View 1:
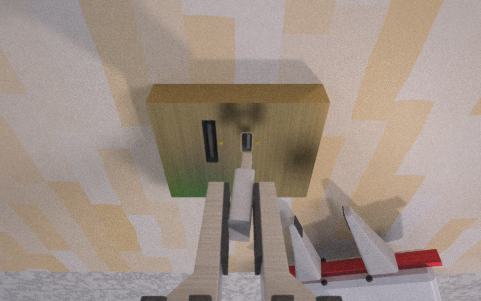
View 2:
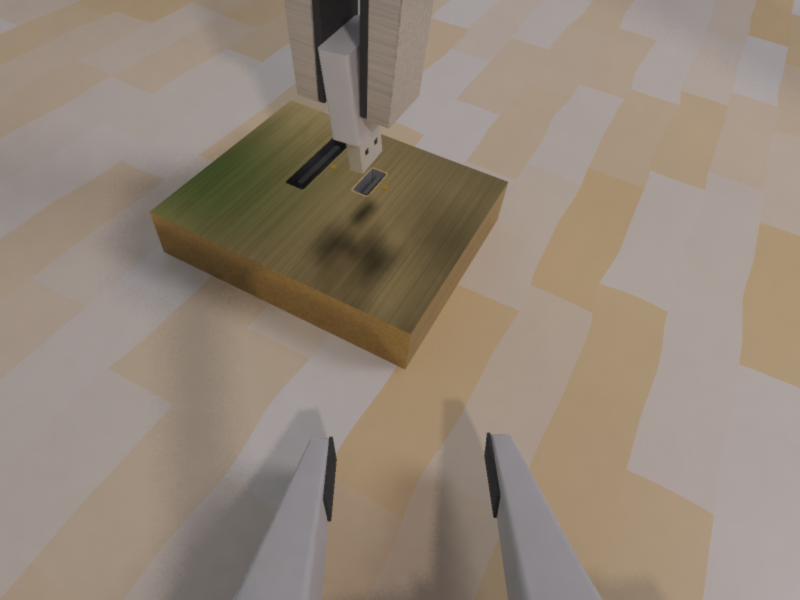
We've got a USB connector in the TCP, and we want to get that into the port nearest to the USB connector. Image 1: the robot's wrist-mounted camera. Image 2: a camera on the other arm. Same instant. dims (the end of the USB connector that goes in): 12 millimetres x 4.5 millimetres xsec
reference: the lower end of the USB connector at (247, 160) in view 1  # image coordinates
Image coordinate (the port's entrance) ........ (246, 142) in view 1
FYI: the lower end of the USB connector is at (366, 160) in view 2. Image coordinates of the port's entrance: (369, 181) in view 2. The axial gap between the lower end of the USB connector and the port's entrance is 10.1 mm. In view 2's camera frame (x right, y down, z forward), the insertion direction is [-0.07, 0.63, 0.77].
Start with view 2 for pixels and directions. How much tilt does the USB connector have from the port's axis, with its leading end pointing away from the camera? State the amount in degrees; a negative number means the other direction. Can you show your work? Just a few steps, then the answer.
Leading end at (366, 160)
30 mm back along its center line: (355, 65)
If it were straight, that would be at (370, 64)
The difference has a component of 1.0 px closer to the camera
At about 1.99 px/mm, that's 1.0 / 1.99 = 0.5 mm
Its tail end leans asin(0.5 / 30) = 1° that way, so its leading end points farther from the camera
Final answer: 1
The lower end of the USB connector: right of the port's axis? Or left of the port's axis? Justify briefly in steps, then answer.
Leading end at (366, 160), port at (369, 181)
Gap along the axis ≈ 10.1 mm
Pushed straight in, it lands at (365, 187)
Its miss has a component of 4.2 px left
Scale that way ≈ 3.2 px/mm
Offset = 4.2 / 3.2 = 1.3 mm
Final answer: left
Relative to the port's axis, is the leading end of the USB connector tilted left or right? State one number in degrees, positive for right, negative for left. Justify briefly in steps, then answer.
Leading end at (366, 160)
30 mm back along its center line: (355, 65)
If it were straight, that would be at (370, 64)
The difference has a component of 14.6 px left
At about 3.92 px/mm, that's 14.6 / 3.92 = 3.7 mm
Its tail end leans asin(3.7 / 30) = 7° that way, so its leading end points right
Final answer: 7
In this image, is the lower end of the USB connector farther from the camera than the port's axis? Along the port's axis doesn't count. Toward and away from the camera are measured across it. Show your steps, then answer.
View 2: leading end at (366, 160), port at (369, 181)
View 1: leading end at (247, 160), port at (246, 142)
Let g be the gap along the axis, d the offset away from view 2's camera, and s the offset to the right in view 2
s ≈ -1.3 mm
In view 2 it looks 6.1 mm out along the axis: 0.78 g + 0.63 d = 6.1
In view 1 it looks 9.0 mm out along the axis: 0.67 g - 0.67 d - 0.33 s = 9.0
Solving: g = 10.0 mm, d = -2.8 mm
Final answer: no
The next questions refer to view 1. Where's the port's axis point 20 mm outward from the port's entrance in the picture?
(247, 171)
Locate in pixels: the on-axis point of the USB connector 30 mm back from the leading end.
(241, 214)
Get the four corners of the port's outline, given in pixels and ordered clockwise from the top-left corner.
(241, 133), (252, 133), (251, 151), (241, 151)
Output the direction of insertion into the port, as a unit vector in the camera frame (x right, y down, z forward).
[0.00, -0.69, 0.72]
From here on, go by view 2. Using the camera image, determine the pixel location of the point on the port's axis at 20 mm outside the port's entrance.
(372, 126)
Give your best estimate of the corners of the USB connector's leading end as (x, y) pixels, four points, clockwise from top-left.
(369, 147), (382, 151), (363, 174), (349, 170)
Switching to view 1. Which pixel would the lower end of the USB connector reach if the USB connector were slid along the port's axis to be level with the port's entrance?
(247, 147)
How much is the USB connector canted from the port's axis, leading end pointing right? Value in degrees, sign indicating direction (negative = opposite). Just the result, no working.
6
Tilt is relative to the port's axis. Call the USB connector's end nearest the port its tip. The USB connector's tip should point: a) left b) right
a
